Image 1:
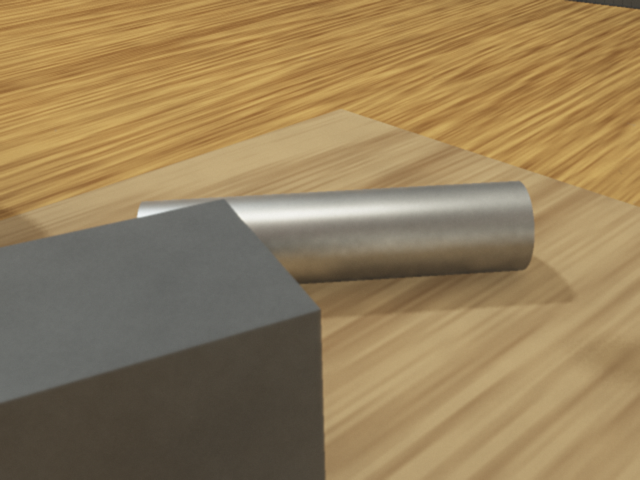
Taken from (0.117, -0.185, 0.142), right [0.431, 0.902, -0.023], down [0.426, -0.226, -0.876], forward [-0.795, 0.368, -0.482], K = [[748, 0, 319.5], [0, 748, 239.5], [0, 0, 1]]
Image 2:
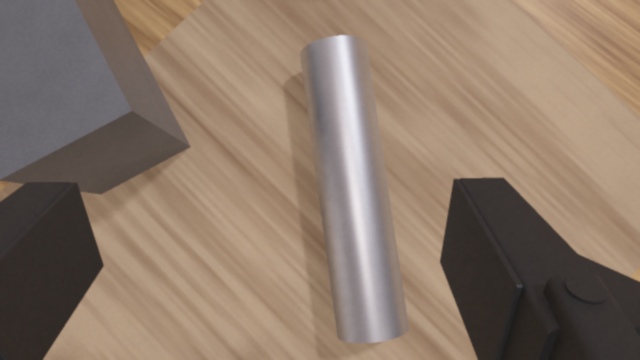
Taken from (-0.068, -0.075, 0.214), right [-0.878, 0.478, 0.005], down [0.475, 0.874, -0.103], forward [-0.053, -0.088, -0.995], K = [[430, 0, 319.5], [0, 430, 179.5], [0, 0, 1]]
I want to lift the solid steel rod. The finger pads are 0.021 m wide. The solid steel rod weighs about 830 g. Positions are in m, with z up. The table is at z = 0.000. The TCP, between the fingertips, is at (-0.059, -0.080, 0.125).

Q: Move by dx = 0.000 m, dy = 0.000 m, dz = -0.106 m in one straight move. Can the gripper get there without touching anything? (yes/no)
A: no

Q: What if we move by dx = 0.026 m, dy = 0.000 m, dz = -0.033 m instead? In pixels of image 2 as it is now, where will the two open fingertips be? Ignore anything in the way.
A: (69, 270) and (331, 267)

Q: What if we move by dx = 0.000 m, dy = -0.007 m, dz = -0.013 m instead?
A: (108, 200) and (414, 196)

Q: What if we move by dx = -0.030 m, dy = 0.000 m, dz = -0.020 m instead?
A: (240, 169) and (523, 166)

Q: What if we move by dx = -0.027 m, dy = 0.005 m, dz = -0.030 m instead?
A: (245, 195) and (508, 193)

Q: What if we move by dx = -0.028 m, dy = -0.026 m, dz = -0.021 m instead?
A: (187, 84) and (464, 82)

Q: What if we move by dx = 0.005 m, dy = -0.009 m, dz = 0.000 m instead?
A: (49, 200) and (402, 196)
